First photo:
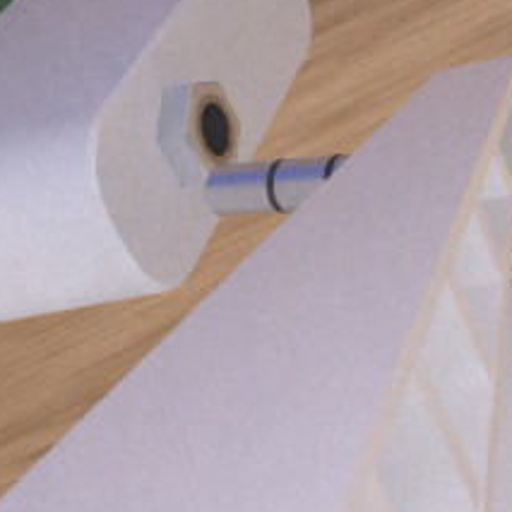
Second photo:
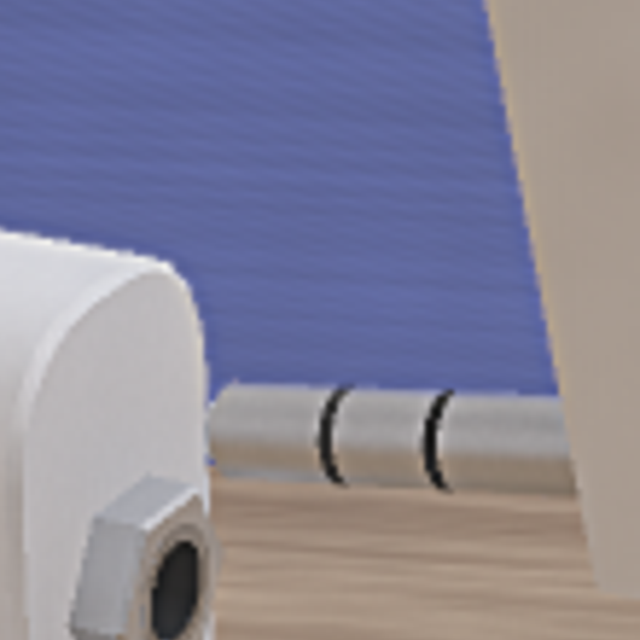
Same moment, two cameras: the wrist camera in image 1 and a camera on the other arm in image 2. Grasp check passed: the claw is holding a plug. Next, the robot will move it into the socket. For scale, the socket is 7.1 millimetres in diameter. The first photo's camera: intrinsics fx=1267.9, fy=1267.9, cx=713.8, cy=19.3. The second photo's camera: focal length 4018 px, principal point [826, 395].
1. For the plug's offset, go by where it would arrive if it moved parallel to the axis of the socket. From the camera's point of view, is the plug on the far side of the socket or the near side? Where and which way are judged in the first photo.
The near side
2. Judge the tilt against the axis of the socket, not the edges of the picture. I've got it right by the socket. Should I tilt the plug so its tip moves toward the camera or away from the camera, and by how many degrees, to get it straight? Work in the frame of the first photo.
Tip toward the camera, 6.8°
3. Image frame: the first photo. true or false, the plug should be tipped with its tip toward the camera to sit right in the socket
true
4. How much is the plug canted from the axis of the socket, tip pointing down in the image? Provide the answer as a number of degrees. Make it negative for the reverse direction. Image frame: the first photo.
-5.4
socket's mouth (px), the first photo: [215, 129]
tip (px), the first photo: [215, 191]
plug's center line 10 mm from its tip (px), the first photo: [289, 185]
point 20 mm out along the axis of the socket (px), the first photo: [360, 100]
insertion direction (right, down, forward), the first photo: [-0.98, 0.19, 0.11]
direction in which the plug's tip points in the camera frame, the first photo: [-0.97, 0.10, 0.23]
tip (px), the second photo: [221, 430]
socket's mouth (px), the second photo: [175, 592]
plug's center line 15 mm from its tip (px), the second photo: [425, 440]
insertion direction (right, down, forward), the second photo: [-0.94, -0.17, 0.31]
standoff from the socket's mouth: 4.3 mm
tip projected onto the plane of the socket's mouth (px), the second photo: [162, 419]
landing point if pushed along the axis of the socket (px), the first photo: [181, 197]
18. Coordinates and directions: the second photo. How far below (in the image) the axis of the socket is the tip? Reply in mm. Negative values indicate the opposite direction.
-11.1
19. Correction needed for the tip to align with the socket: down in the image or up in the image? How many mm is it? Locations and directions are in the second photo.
11.1 mm down
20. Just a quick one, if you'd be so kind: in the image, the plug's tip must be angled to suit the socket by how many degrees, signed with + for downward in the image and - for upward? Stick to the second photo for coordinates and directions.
-7.1°
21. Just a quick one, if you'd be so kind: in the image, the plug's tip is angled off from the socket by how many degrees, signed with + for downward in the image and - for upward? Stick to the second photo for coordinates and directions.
+7.1°
